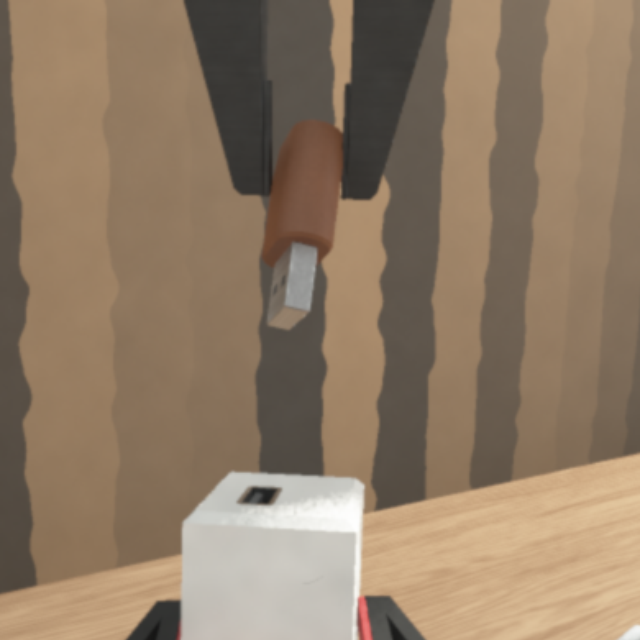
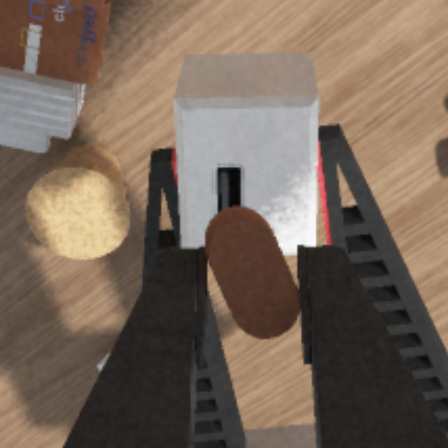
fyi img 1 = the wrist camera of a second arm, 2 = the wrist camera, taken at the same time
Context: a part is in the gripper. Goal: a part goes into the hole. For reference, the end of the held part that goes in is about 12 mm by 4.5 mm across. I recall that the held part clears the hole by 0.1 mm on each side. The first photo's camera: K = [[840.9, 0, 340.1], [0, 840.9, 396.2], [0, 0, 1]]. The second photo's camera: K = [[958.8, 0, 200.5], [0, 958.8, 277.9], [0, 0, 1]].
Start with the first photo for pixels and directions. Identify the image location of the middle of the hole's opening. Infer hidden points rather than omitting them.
(260, 495)
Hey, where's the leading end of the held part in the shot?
(287, 319)
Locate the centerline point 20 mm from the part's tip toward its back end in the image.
(301, 214)
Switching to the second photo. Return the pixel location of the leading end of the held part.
(244, 254)
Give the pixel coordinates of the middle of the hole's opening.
(229, 196)
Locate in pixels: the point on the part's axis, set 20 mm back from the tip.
(250, 267)
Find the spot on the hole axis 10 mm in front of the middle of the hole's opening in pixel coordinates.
(227, 216)
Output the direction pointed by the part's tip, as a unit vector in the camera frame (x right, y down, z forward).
[0.01, -0.12, 0.99]
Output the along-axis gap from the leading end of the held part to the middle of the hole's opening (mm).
31 mm
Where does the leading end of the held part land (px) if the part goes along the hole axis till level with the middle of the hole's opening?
(246, 185)
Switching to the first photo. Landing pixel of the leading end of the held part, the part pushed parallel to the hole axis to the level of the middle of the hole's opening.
(282, 493)
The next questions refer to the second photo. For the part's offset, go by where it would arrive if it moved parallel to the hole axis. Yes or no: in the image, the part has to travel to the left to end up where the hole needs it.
Yes
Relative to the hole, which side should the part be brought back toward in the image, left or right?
Left
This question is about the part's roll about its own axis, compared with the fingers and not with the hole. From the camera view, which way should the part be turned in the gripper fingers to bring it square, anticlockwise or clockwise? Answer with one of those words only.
clockwise
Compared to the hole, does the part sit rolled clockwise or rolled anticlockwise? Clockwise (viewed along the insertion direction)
Anticlockwise
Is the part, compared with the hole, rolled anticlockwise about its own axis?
Yes
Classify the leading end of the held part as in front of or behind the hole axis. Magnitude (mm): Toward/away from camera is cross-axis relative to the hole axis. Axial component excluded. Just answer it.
In front, 2 mm
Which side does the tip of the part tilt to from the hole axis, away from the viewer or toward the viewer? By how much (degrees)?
Away, 21 deg
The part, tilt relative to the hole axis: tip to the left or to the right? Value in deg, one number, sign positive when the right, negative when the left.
-2
